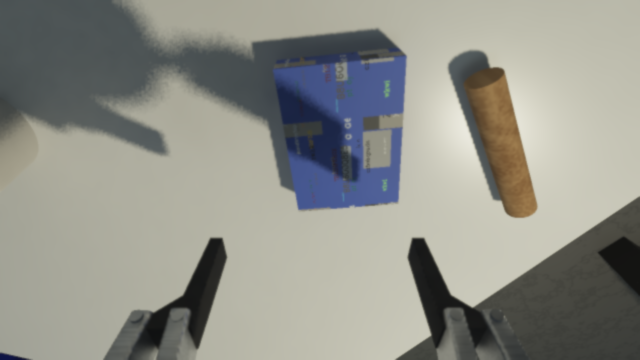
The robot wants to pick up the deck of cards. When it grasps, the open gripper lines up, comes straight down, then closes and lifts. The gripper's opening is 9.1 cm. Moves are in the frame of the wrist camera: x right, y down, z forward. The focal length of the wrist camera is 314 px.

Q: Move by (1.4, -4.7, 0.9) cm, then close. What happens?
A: The fingers miss it, and close on air.
